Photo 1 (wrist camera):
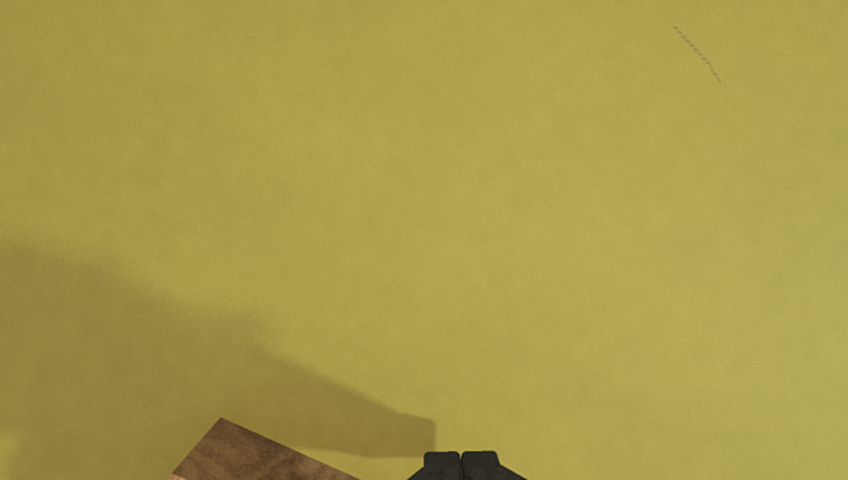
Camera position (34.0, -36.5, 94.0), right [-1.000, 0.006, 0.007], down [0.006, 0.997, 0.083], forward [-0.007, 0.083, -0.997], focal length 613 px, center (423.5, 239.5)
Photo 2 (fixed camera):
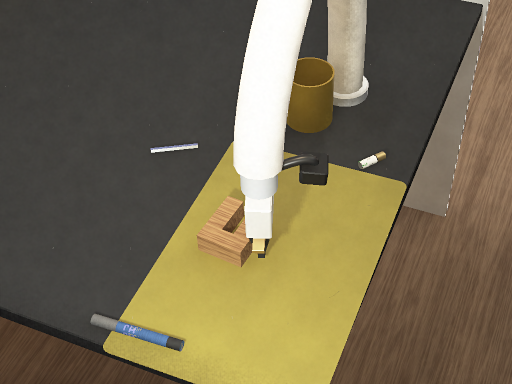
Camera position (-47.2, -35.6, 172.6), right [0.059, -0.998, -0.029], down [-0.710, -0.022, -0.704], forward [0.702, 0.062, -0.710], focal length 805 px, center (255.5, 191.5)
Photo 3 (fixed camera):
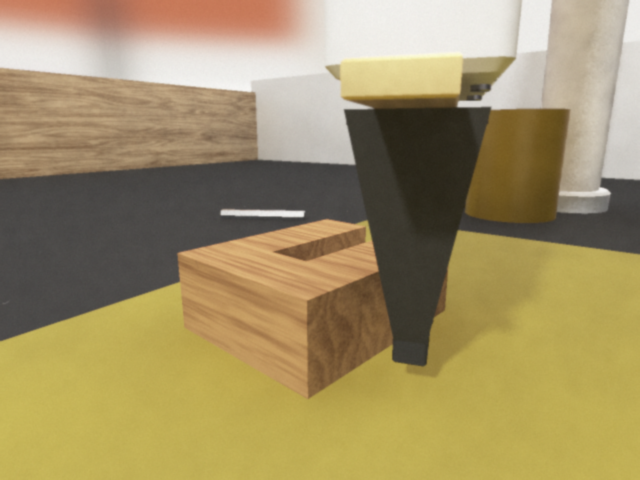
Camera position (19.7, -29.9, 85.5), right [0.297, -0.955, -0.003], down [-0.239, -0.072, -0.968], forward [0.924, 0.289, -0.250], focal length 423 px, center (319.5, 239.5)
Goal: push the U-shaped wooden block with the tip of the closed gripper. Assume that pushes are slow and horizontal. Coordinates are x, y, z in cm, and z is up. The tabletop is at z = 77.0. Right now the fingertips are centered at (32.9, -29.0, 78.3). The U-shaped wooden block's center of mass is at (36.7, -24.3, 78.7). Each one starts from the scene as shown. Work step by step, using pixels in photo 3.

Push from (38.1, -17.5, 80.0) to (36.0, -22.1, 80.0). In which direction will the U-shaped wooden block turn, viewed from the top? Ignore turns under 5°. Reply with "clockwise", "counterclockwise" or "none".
Center of mass: (315, 285)
Path: (198, 240) to (260, 259)
Looking along the push, its line passes 1.7 cm right of the center of mass.
Pushing on the right turns it counterclockwise.
Answer: counterclockwise

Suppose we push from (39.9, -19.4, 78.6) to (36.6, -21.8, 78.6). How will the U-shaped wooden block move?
Center of mass: (315, 285)
Path: (248, 259) to (262, 283)
Looking along the push, its line passes 2.1 cm right of the center of mass.
Pushing on the right turns it counterclockwise.
Answer: It slides, and turns counterclockwise by about 20° (seen from above).

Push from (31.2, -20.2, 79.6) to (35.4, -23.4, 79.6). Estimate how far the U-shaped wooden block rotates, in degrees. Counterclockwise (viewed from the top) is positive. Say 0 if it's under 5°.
Center of mass: (315, 285)
Path: (155, 304) to (284, 275)
Looking along the push, its line passes 0.1 cm right of the center of mass.
That leaves almost no lever to turn it.
Answer: 0
